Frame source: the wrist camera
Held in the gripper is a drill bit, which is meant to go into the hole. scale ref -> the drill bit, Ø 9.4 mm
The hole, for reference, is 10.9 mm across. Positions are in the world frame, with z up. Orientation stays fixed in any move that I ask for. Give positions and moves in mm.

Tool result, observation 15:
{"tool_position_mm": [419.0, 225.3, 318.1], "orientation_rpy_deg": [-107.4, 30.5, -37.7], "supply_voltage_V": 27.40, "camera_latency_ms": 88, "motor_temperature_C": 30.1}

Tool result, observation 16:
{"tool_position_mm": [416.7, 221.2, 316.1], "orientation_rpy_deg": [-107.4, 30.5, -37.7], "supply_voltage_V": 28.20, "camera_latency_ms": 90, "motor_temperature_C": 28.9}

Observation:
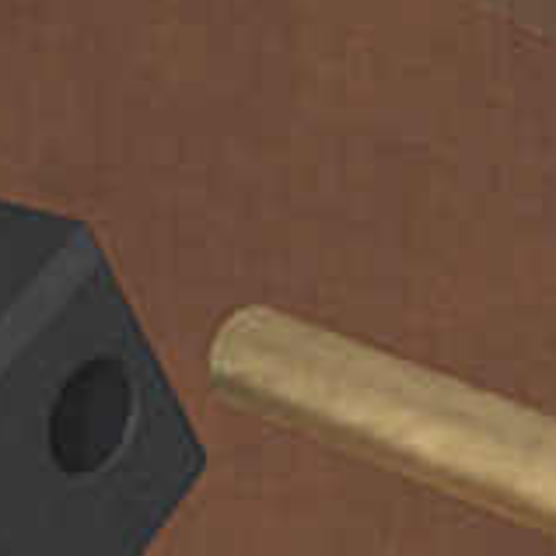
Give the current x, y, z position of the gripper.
[416.7, 221.2, 316.1]
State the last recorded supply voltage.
28.20 V
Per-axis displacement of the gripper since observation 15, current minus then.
[-2.3, -4.1, -2.0]
